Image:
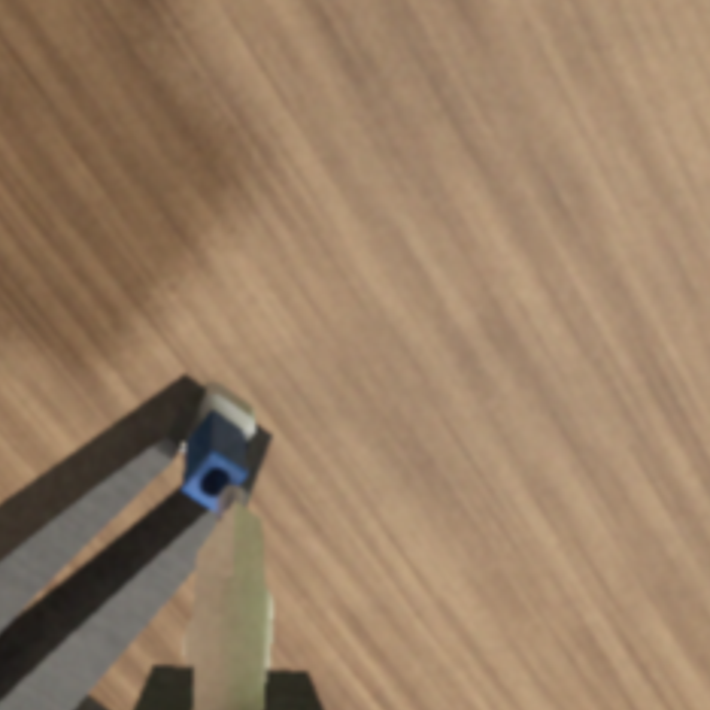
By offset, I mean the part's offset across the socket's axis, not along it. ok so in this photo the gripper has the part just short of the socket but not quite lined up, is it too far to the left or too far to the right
too far to the right
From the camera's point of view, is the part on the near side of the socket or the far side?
The far side.
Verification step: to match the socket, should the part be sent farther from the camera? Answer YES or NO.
NO
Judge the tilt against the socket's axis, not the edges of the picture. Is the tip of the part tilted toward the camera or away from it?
away
